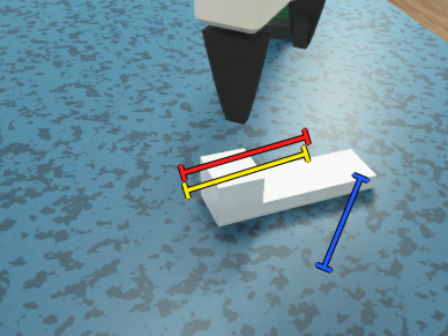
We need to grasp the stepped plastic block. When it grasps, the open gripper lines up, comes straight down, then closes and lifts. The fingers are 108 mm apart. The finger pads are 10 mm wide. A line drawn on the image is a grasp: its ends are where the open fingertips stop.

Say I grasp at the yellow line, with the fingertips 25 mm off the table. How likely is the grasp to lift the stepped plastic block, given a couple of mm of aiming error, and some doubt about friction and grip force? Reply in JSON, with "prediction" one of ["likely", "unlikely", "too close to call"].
{"prediction": "likely"}
